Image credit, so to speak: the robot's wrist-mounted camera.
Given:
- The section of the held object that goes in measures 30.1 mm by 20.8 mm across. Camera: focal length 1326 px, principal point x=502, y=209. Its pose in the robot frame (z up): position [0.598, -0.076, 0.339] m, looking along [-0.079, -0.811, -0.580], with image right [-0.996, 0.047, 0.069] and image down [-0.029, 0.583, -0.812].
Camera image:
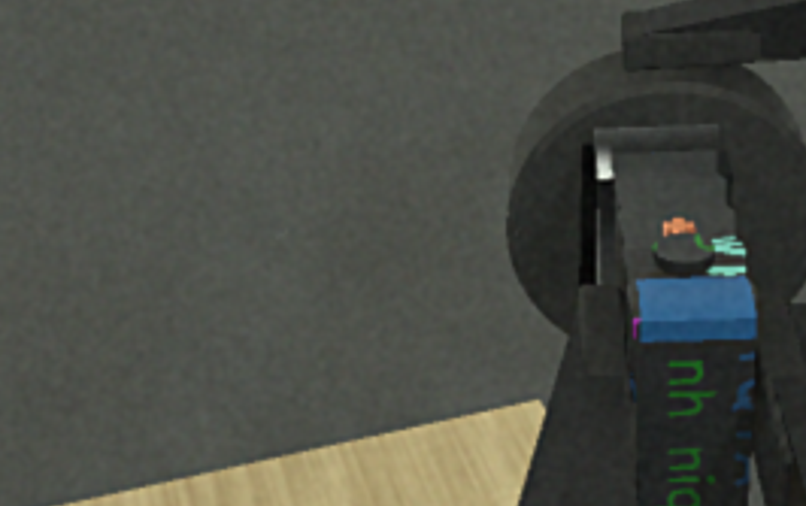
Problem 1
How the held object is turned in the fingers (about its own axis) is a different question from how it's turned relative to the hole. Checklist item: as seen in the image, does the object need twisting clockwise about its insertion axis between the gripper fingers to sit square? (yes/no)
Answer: Yes
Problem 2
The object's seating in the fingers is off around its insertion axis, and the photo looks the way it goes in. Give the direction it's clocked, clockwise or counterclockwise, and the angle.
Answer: counterclockwise, 2.5°
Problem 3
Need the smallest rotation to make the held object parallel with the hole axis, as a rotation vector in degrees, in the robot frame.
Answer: [0, 0, 0]
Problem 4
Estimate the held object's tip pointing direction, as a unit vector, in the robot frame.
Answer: [-0.08, -0.99, -0.14]
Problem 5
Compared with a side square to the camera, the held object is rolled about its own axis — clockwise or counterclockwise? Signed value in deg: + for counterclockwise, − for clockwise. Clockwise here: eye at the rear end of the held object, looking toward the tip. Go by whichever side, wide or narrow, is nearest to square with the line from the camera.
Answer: -8.6
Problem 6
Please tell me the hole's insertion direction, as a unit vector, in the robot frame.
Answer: [-0.08, -0.99, -0.13]
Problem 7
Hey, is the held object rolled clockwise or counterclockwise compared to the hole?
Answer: Counterclockwise
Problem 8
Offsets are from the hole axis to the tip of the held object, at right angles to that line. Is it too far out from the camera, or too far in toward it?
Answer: Too far in toward the camera, 3.9 mm.
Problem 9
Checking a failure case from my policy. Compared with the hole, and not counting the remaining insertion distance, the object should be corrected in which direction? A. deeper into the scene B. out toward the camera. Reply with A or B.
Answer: A
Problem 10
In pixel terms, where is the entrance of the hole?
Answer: x=641, y=223
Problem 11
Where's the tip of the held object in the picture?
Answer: x=655, y=202
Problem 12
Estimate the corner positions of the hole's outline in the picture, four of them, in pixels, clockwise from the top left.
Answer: x=582, y=143, x=709, y=143, x=698, y=298, x=578, y=297
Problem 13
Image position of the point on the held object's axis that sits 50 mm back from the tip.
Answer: x=682, y=363
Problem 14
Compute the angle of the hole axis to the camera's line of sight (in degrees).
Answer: 28.7 degrees
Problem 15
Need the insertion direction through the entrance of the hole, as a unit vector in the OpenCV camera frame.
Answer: [0.02, -0.47, 0.88]
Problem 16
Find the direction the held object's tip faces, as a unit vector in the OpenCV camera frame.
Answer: [0.02, -0.46, 0.89]
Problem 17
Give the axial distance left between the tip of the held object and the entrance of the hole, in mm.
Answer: 0.2 mm
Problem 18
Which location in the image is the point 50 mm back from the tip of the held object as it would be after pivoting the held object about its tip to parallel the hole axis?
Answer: x=682, y=365
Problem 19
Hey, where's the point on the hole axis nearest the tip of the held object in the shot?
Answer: x=642, y=223
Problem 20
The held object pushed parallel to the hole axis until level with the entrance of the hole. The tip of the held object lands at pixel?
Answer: x=655, y=201
